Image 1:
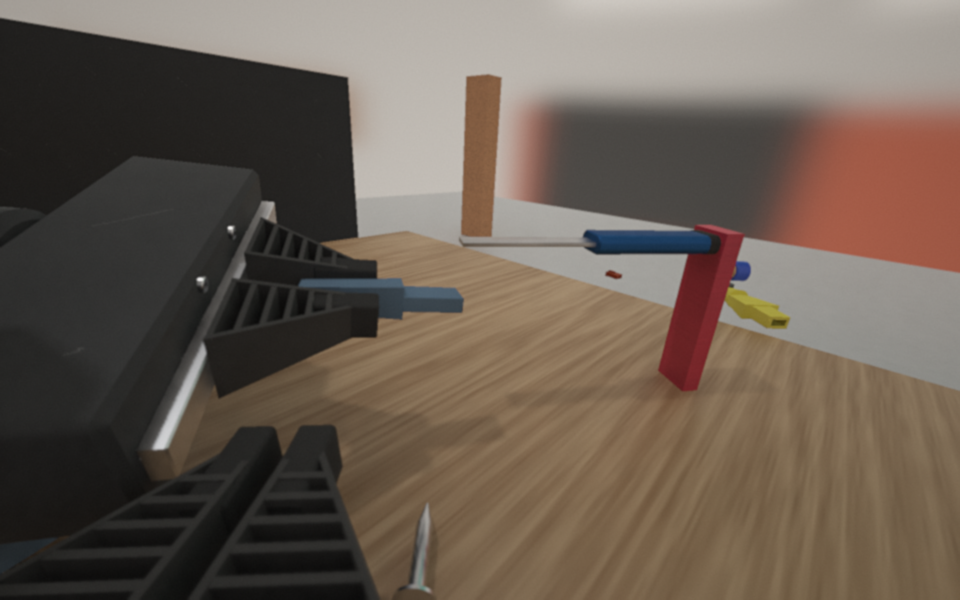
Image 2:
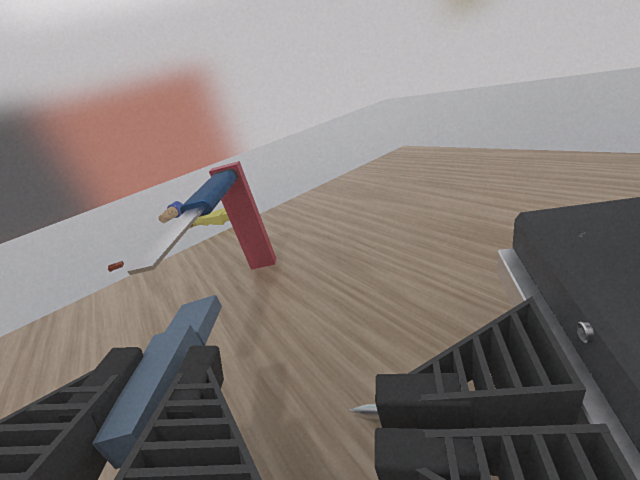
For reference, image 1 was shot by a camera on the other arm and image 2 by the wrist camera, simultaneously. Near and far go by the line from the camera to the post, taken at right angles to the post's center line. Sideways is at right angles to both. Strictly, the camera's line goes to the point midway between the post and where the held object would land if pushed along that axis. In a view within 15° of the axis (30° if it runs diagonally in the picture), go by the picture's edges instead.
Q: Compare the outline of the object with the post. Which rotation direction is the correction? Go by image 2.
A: Clockwise
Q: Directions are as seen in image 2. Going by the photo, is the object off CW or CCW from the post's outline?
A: It's off 3° CCW.
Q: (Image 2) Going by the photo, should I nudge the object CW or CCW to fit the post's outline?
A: Nudge it 3° CW.
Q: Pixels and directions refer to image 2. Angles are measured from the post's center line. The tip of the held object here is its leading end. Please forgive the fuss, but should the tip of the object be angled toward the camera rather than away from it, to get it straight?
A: Yes
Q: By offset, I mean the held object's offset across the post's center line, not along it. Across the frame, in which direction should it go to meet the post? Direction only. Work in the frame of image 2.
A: left
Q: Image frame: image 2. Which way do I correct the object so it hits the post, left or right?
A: left
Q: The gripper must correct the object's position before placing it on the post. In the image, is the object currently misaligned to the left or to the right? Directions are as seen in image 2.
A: To the right
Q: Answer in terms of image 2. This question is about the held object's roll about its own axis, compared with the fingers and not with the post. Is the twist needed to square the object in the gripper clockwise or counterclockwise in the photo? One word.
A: clockwise
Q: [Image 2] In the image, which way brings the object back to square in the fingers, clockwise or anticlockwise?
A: clockwise
